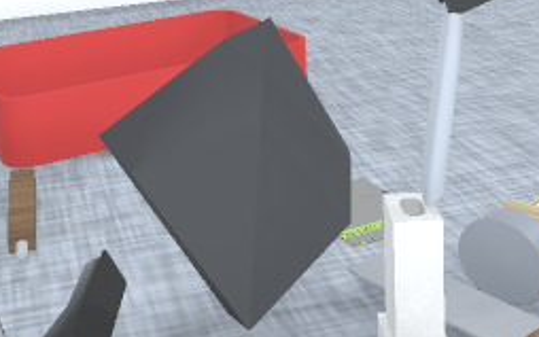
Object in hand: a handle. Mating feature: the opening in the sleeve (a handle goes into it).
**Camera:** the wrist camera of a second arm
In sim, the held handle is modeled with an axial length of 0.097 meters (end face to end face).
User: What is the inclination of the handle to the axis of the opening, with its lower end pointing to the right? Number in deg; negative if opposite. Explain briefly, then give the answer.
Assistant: Lower end at (429, 201)
30 mm back along its center line: (444, 86)
If it were straight, that would be at (428, 87)
The difference has a component of 16.3 px to the right
At about 4.22 px/mm, that's 16.3 / 4.22 = 3.9 mm
Its back end leans asin(3.9 / 30) = 7° that way, so its lower end points to the left
Final answer: -7

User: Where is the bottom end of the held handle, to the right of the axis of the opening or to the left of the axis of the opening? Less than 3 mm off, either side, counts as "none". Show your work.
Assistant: Lower end at (429, 201), opening at (412, 206)
Gap along the axis ≈ 1.1 mm
Pushed straight in, it lands at (429, 205)
Its miss has a component of 16.9 px to the right
Scale that way ≈ 4.07 px/mm
Offset = 16.9 / 4.07 = 4.2 mm
Final answer: Right

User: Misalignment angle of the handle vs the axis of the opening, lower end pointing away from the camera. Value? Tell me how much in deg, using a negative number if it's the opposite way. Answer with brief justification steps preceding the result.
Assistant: If it were straight, the handle would be seen about 65° from end-on
It's seen about 70° from end-on
Its back end leans 70 - 65 = 5° further from the camera, so its lower end points nearer to the camera
Final answer: -5
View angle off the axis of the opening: 65°
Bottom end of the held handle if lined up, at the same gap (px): (412, 202)
